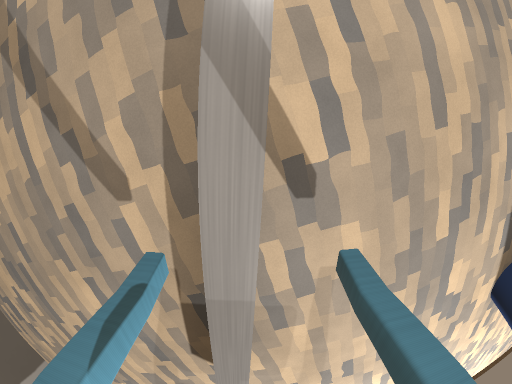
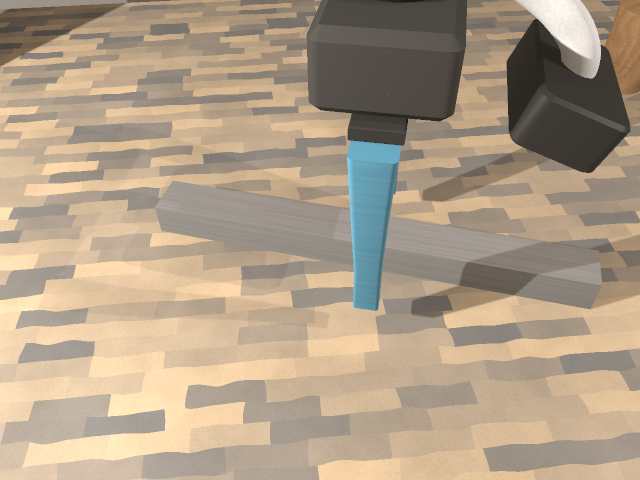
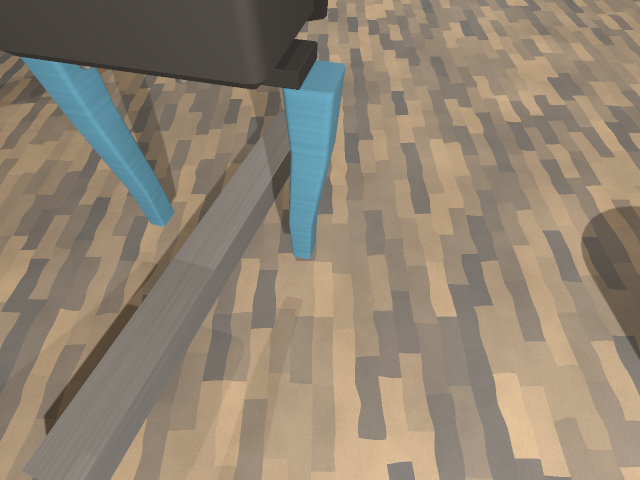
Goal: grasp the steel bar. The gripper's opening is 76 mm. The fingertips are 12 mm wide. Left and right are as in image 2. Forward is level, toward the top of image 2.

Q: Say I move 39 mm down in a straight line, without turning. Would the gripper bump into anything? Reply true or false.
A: true
